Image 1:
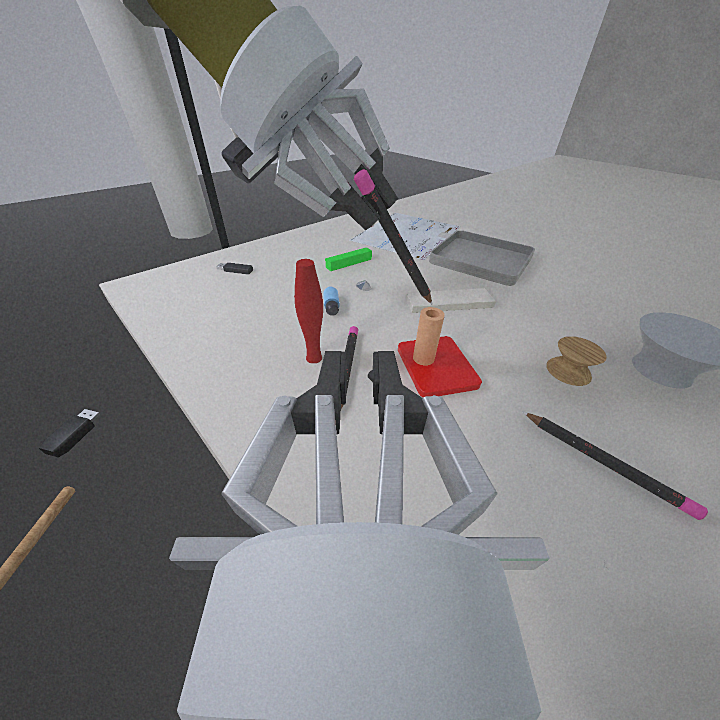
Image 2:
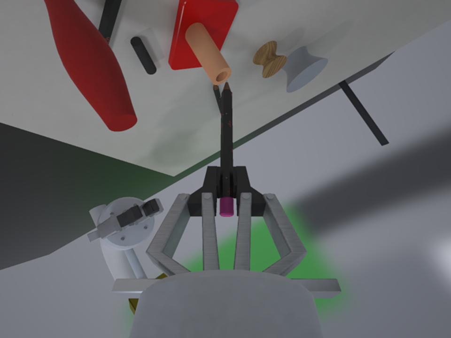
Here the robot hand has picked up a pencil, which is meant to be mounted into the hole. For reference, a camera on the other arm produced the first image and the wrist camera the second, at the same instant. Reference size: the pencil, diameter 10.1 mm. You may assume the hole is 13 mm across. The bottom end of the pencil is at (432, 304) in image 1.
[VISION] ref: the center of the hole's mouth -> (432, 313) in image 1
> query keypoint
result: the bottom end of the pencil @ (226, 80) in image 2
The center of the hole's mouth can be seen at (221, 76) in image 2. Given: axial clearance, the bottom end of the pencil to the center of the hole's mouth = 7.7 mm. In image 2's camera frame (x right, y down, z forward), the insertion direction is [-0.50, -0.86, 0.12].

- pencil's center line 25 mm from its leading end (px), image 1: (421, 285)
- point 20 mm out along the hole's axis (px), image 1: (436, 294)
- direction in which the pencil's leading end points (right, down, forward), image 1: [0.51, 0.56, 0.65]
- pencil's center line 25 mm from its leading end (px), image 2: (226, 100)
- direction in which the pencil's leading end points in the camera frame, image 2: [0.00, -0.92, 0.39]
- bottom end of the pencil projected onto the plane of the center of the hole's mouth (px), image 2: (222, 73)
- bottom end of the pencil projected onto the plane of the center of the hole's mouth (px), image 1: (430, 311)
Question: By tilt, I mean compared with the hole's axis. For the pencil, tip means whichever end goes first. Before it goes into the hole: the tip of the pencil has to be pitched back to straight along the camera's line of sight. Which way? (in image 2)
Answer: Toward the lens
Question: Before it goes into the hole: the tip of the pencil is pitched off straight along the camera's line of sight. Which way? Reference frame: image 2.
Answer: Away from the lens
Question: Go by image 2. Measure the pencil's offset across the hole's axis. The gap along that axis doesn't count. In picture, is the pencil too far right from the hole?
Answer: Yes
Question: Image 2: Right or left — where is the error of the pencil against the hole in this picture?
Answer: Right
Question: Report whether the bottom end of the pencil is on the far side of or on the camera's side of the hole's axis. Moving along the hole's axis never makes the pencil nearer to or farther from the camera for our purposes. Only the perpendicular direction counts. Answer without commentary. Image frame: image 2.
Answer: camera's side
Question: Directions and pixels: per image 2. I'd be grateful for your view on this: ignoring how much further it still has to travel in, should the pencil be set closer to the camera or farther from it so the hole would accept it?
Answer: farther
